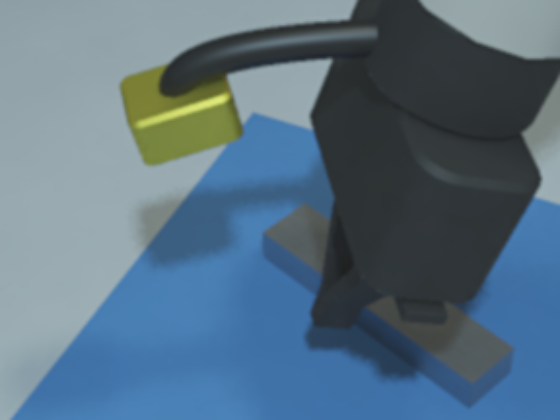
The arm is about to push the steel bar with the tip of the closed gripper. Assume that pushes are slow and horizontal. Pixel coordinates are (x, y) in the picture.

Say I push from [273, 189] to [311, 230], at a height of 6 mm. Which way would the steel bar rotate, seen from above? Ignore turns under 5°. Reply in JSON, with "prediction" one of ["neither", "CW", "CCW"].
{"prediction": "neither"}
